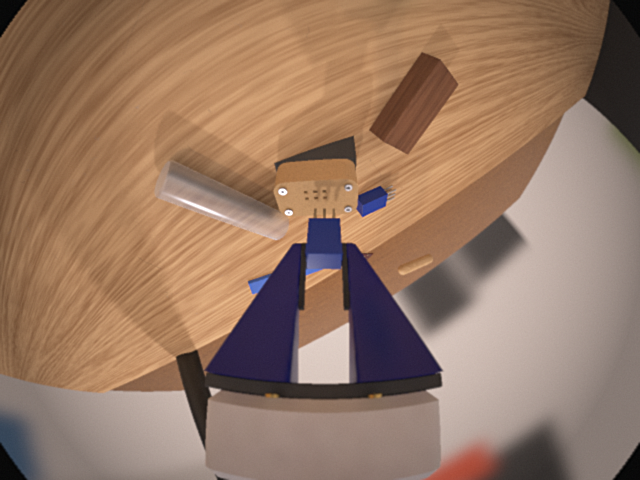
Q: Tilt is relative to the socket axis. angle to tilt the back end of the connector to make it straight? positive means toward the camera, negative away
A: -13°
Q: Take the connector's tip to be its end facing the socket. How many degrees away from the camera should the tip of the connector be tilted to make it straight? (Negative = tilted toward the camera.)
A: -13°
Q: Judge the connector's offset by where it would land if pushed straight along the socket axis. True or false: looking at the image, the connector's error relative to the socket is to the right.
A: True
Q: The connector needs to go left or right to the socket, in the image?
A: Left
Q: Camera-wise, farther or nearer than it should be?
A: Farther
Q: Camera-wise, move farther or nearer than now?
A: Nearer
